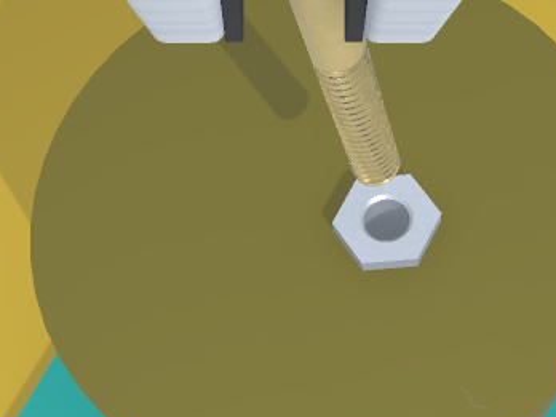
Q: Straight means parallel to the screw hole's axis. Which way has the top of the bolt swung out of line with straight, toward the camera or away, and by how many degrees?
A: Away from the camera, 5°

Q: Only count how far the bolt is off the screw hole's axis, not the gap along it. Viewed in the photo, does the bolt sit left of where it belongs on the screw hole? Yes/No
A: Yes

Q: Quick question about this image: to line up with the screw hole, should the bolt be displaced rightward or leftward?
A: It should be displaced rightward.

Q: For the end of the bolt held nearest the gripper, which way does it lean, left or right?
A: left

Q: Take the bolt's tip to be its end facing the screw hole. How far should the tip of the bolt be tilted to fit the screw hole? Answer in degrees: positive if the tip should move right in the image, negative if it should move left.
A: -10°

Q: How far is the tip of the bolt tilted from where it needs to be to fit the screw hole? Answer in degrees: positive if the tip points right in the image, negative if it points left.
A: +10°
